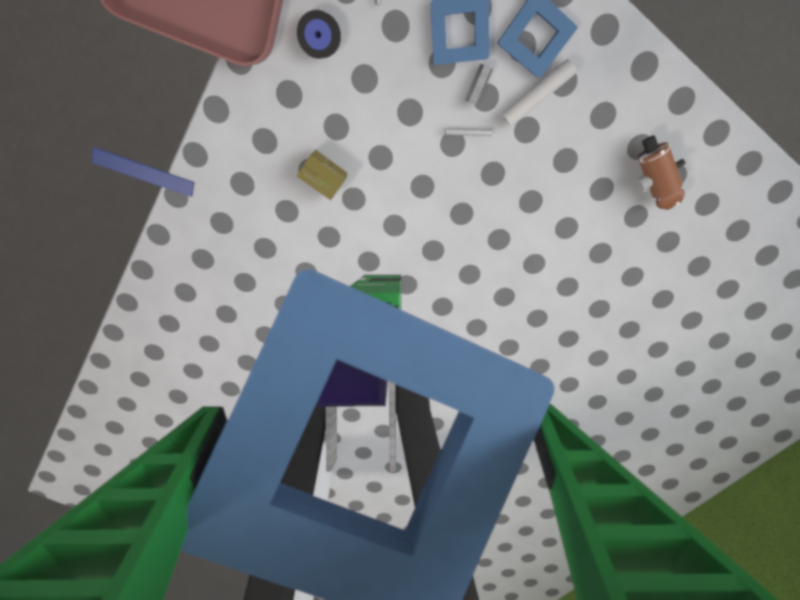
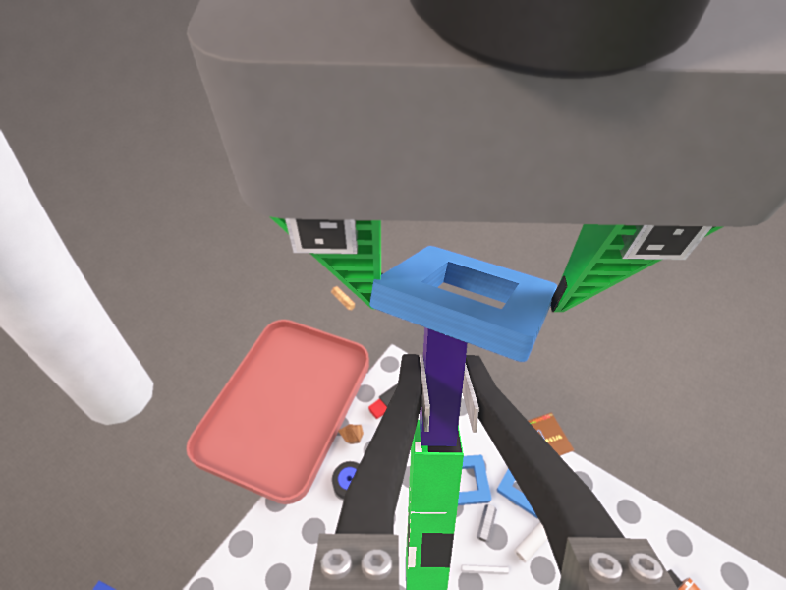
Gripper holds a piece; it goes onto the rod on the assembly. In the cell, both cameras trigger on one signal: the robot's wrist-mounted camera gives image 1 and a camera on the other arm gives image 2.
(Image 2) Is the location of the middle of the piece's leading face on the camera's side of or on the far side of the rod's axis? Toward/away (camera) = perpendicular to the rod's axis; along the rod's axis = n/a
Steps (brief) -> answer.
Image 2: leading end at (466, 305), rod at (447, 308)
Image 1: leading end at (371, 441), rod at (349, 374)
Let g be the gap along the axis, d the offset away from image 2's camera, and s the offset to the right in image 2
s ≈ 6.4 mm
In image 2 it looks 1.4 mm out along the axis: 0.87 g + 0.49 d - 0.01 s = 1.4
In image 1 it looks 10.0 mm out along the axis: 0.29 g - 0.93 d - 0.23 s = 10.0
Solving: g = 7.3 mm, d = -10.0 mm
Answer: Camera's side
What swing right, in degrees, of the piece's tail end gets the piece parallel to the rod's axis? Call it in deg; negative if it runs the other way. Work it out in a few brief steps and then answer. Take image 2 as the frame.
Leading end at (466, 305)
10 mm back along its center line: (473, 278)
If it were straight, that would be at (469, 278)
The difference has a component of 4.2 px right
At about 3.11 px/mm, that's 4.2 / 3.11 = 1.4 mm
Its tail end leans asin(1.4 / 10) = 8° that way, so its leading end points left
Answer: -8
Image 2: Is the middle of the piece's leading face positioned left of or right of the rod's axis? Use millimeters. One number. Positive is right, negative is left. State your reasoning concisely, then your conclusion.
Leading end at (466, 305), rod at (447, 308)
Gap along the axis ≈ 7.3 mm
Pushed straight on, it lands at (464, 324)
Its miss has a component of 18.5 px right
Scale that way ≈ 2.87 px/mm
Offset = 18.5 / 2.87 = 6.4 mm
Answer: +6.4
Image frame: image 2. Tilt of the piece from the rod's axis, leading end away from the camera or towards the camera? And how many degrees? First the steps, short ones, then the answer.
Leading end at (466, 305)
10 mm back along its center line: (473, 278)
If it were straight, that would be at (469, 278)
The difference has a component of 1.1 px away from the camera
At about 1.32 px/mm, that's 1.1 / 1.32 = 0.8 mm
Its tail end leans asin(0.8 / 10) = 5° that way, so its leading end points towards the camera
Answer: Towards, 5°
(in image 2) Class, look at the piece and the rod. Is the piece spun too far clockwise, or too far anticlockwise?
clockwise
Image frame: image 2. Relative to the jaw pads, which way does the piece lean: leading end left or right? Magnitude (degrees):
Left, 8°
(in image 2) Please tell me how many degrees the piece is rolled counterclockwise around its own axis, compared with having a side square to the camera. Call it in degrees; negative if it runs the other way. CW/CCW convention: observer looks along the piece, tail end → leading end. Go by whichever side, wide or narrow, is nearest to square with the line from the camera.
-11
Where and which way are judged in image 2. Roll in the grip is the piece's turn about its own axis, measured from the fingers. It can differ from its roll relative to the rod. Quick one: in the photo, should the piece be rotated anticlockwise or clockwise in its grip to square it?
It should be rotated anticlockwise in its grip.
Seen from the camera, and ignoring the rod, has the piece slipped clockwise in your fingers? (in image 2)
Yes
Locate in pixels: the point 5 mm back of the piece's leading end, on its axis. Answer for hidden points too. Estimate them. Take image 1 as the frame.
(373, 452)
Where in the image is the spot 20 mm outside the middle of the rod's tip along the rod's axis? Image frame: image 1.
(334, 409)
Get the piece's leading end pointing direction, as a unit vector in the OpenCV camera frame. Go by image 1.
[-0.15, -0.04, 0.99]
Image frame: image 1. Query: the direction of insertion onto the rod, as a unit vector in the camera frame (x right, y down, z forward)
[0.00, -0.10, 0.99]
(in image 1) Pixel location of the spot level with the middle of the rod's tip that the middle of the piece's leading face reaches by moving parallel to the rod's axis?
(373, 426)
